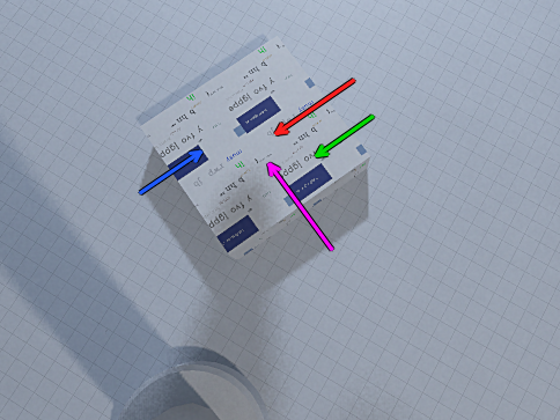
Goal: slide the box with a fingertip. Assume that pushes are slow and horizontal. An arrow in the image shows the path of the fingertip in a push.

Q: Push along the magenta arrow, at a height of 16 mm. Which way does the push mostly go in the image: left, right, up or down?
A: up

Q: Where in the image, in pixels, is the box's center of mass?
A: (257, 147)

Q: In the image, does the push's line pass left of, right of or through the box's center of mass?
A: Through it

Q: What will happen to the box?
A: It slides along with almost no turn.
